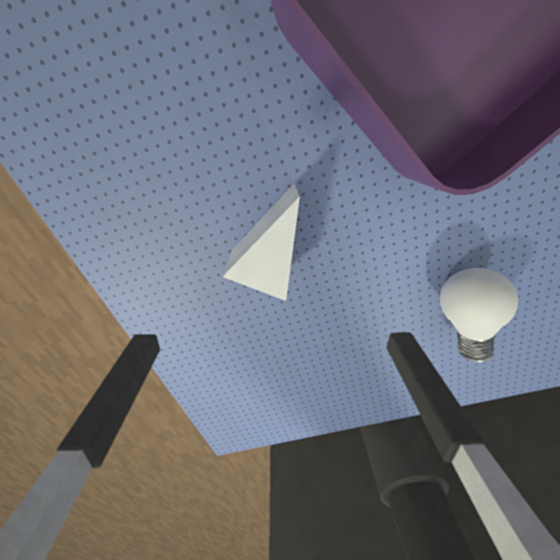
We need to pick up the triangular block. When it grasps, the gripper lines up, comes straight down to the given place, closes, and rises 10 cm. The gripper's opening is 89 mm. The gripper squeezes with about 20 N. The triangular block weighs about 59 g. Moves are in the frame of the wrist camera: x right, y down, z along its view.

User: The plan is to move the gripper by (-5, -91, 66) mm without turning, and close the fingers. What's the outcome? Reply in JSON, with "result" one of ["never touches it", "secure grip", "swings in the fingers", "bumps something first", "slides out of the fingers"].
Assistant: {"result": "never touches it"}

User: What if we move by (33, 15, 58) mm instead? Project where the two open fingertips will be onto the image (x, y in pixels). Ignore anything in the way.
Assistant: (257, 346) and (405, 344)

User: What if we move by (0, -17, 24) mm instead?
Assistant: (181, 295) and (368, 295)

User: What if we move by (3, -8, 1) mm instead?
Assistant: (168, 320) and (394, 319)

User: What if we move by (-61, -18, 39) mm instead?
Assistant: (75, 290) and (244, 290)
